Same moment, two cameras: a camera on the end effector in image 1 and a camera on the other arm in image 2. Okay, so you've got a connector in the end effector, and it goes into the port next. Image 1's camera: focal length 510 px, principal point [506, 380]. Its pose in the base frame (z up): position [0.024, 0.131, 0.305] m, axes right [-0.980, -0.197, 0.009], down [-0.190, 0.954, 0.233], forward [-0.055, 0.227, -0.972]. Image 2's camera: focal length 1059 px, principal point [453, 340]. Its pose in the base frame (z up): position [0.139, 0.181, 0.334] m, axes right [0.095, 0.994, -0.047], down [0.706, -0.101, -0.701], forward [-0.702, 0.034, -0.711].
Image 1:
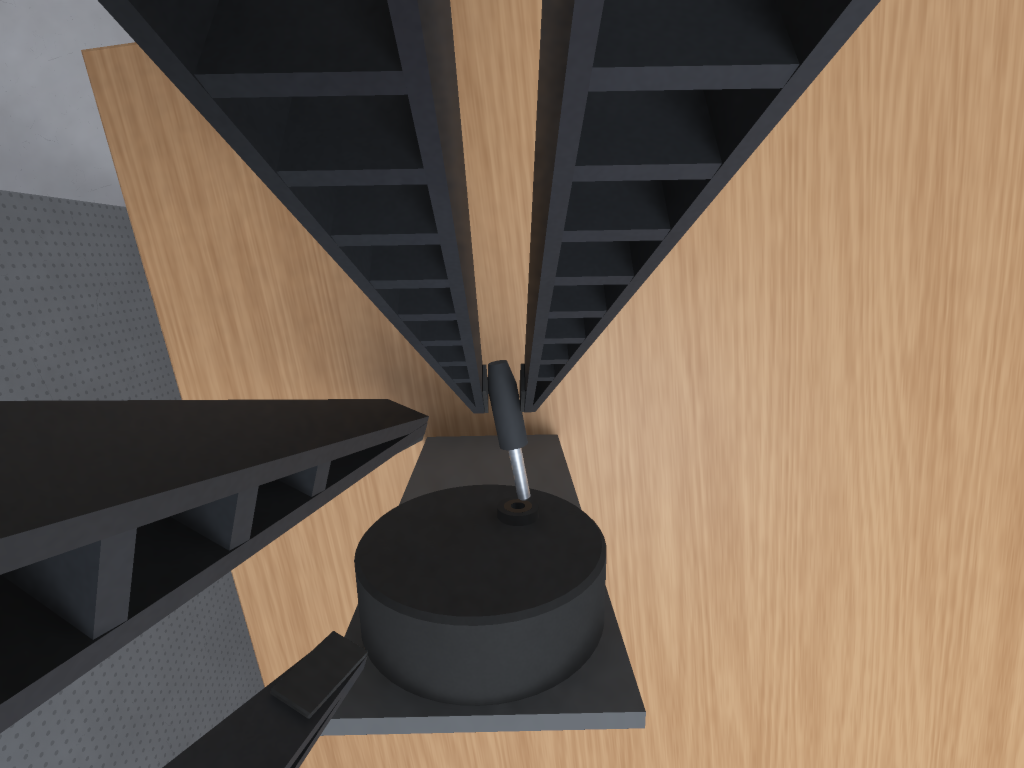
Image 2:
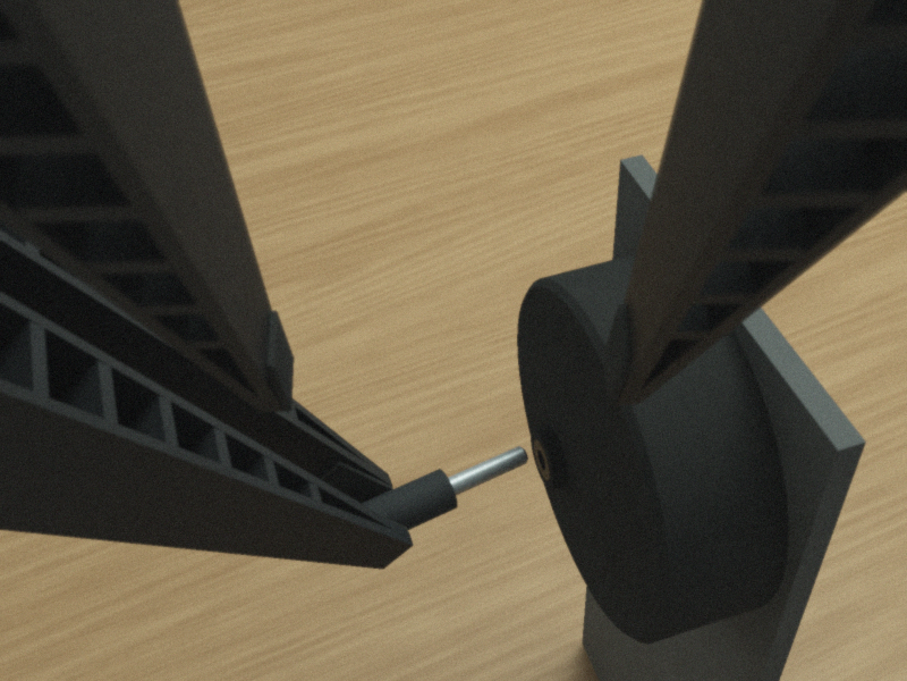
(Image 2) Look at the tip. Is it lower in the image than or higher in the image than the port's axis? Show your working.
Tip at [524, 453], port at [541, 460]
Gap along the axis ≈ 3.0 mm
Pushed straight in, it lands at [538, 449]
Its miss has a component of 10.8 px toward the top of the picture
Scale that way ≈ 4.87 px/mm
Offset = 10.8 / 4.87 = 2.2 mm
So: higher

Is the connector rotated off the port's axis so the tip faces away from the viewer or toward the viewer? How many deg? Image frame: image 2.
away, 6°

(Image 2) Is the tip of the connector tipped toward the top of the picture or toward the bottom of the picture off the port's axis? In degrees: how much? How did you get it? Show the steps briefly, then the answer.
Tip at [524, 453]
30 mm back along its center line: [394, 512]
If it were straight, that would be at [385, 493]
The difference has a component of 20.4 px toward the bottom of the picture
At about 5.04 px/mm, that's 20.4 / 5.04 = 4.0 mm
Its back end leans asin(4.0 / 30) = 8° that way, so its tip points toward the top of the picture
So: up, 8°

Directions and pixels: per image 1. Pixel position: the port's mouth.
[518, 505]

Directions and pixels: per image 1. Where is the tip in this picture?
[524, 498]

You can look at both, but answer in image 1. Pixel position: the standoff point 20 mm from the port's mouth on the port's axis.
[517, 445]

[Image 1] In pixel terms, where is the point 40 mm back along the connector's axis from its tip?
[499, 374]

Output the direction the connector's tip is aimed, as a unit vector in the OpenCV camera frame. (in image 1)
[0.19, 0.95, 0.23]

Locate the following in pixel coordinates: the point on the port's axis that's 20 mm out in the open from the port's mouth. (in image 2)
[449, 486]

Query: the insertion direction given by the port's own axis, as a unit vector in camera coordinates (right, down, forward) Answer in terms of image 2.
[0.95, -0.25, 0.18]

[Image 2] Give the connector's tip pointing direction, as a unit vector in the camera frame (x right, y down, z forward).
[0.88, -0.36, 0.30]

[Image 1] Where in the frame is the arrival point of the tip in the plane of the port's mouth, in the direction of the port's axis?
[524, 507]
